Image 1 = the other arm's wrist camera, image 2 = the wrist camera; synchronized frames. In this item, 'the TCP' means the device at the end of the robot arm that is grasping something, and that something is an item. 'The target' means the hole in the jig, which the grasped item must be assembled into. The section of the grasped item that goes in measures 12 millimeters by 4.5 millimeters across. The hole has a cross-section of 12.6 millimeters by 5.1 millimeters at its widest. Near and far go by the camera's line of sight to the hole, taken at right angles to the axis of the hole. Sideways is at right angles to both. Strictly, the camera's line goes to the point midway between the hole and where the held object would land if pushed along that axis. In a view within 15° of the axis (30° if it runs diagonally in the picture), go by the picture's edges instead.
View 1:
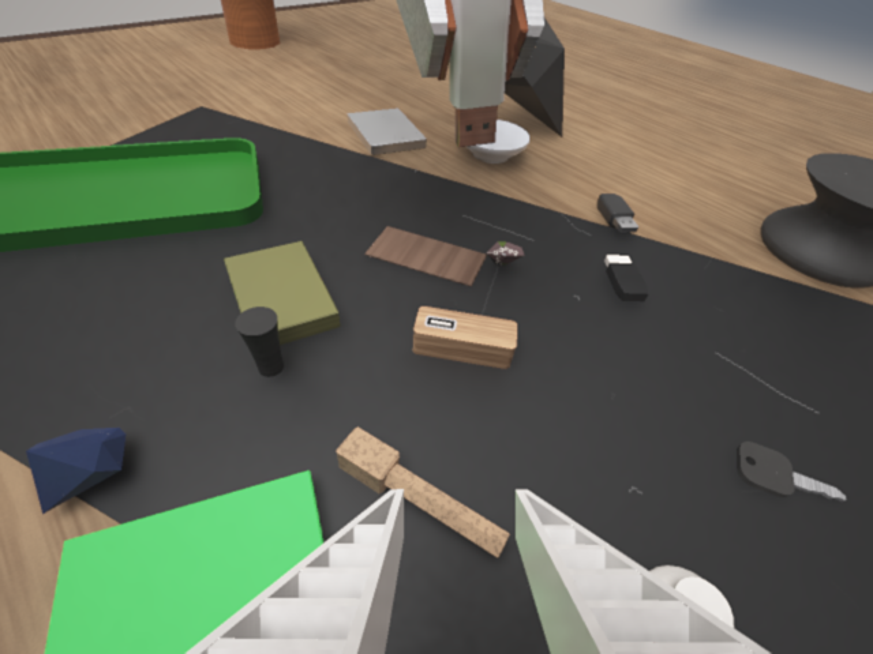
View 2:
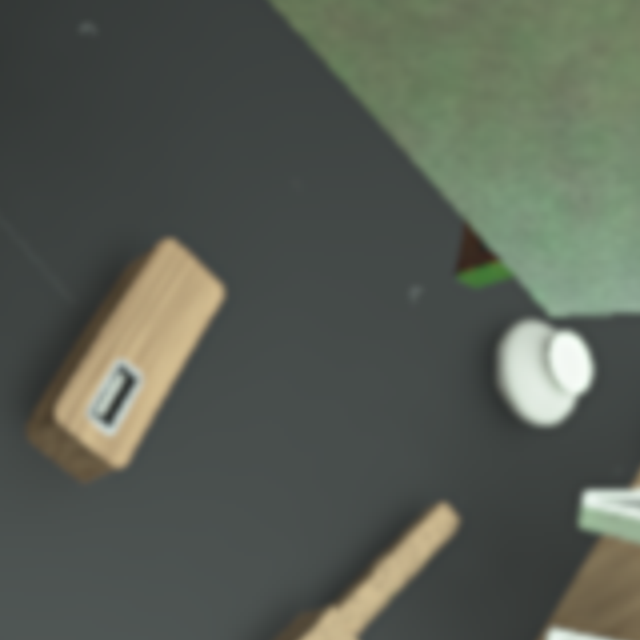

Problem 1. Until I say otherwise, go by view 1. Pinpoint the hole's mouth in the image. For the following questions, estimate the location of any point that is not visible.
(440, 322)

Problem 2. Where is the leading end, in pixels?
(475, 142)

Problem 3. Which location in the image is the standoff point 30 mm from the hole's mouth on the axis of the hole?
(446, 273)

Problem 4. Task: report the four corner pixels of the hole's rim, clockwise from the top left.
(428, 317), (454, 321), (453, 329), (426, 324)

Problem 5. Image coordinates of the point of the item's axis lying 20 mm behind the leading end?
(477, 72)

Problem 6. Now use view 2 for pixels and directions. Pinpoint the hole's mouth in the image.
(115, 396)

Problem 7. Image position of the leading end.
(471, 244)

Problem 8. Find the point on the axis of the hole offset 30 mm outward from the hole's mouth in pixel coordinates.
(194, 351)

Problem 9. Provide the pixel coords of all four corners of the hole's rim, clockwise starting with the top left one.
(120, 362), (139, 378), (109, 430), (90, 414)

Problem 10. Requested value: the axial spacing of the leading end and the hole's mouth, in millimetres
89.6

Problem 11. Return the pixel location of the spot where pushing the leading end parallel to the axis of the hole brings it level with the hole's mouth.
(150, 398)

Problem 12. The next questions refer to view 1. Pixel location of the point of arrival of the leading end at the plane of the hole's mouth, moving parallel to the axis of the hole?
(448, 334)

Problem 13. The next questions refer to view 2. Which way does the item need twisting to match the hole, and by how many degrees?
Clockwise, 21°

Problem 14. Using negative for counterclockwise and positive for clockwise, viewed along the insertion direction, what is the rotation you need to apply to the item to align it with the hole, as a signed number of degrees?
+21°

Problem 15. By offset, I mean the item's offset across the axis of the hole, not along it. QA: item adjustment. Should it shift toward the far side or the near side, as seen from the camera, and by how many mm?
Near side, 7.3 mm

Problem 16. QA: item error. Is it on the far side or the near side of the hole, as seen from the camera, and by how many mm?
Far side, 7.3 mm

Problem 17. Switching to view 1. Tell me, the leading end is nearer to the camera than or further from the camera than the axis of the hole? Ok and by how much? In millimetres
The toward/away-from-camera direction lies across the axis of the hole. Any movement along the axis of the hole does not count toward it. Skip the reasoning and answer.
6.9 mm nearer

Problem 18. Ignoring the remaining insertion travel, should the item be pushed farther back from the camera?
Yes.
